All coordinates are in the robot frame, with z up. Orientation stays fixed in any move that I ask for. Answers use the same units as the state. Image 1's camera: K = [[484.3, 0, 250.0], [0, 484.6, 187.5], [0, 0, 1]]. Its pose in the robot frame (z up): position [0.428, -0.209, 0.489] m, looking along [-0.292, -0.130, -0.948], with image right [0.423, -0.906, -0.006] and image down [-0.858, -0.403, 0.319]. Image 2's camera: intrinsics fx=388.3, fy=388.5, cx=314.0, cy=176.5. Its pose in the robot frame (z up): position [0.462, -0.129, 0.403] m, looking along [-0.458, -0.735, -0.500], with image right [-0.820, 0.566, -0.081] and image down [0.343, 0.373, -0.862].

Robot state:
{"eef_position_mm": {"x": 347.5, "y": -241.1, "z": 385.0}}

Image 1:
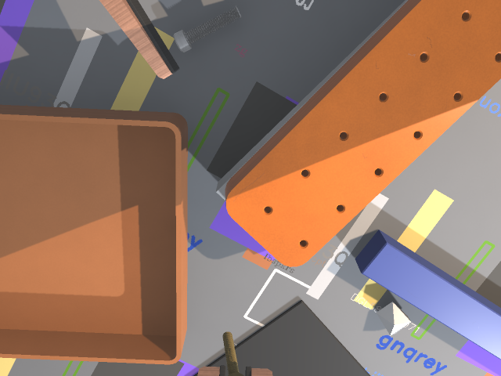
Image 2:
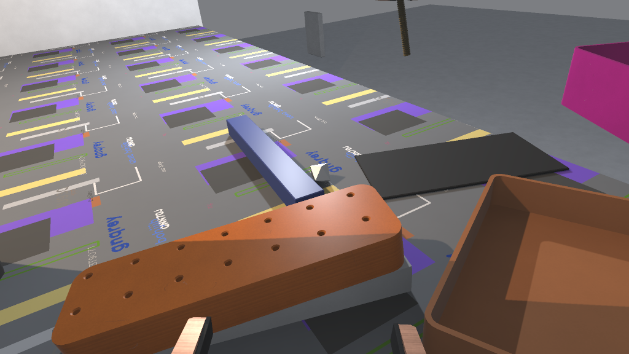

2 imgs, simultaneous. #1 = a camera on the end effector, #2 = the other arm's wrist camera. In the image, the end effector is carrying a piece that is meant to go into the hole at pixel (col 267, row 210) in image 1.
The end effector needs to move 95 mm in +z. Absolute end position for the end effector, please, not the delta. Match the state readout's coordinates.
{"x": 347.5, "y": -241.1, "z": 480.0}

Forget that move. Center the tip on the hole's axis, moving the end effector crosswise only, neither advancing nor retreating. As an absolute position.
{"x": 370.5, "y": -252.2, "z": 382.3}
